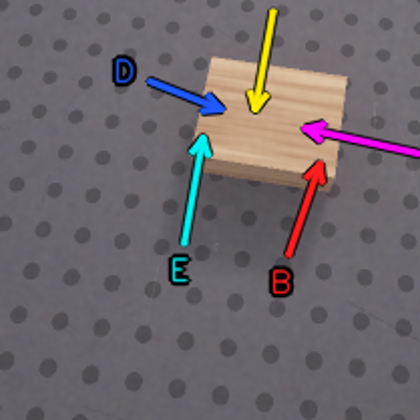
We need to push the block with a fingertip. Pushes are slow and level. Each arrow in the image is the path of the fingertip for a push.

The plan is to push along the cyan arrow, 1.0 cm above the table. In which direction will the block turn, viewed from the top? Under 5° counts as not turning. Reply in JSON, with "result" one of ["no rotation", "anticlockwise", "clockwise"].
{"result": "clockwise"}
